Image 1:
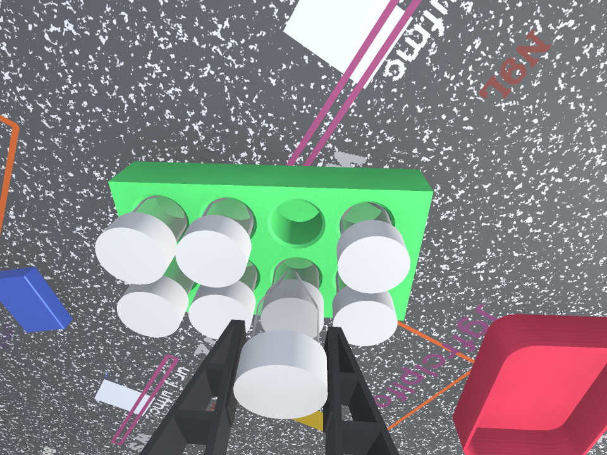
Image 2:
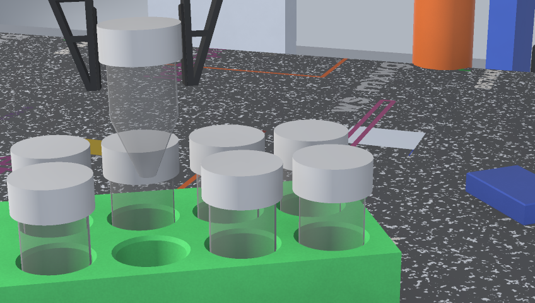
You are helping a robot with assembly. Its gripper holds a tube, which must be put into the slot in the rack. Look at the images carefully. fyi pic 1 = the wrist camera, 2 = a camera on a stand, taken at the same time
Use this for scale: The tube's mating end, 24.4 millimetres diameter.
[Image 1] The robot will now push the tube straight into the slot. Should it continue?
No. Tilt the tube's tail end 2° to the near side, pivoting on its tip. Move the tube 11.4 mm to the near side. Then guide it straight in.
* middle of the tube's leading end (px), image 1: (291, 275)
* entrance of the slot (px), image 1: (296, 224)
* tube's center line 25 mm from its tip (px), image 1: (287, 318)
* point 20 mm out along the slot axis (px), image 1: (293, 248)
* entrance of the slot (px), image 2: (151, 250)
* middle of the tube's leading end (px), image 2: (147, 175)
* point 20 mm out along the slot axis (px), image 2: (149, 198)
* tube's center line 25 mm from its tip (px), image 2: (143, 108)
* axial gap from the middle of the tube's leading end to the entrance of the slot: 24.6 mm
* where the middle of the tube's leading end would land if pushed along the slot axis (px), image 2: (150, 238)
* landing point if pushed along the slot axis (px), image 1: (294, 244)
